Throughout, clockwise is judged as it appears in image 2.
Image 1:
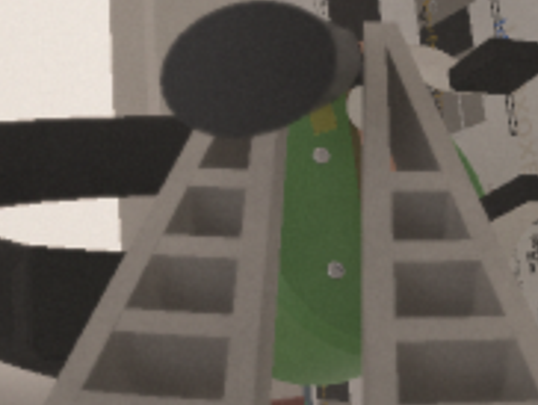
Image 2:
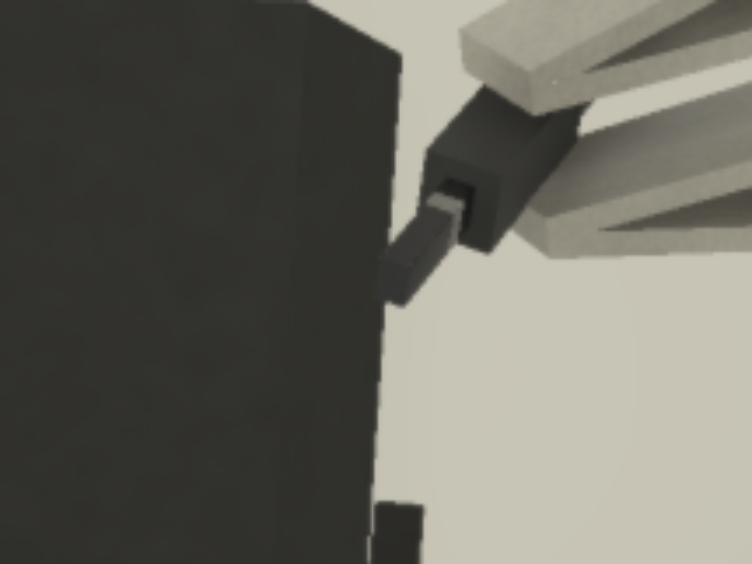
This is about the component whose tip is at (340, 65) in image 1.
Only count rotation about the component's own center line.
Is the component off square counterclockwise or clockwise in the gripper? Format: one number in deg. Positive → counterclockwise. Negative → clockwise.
-17
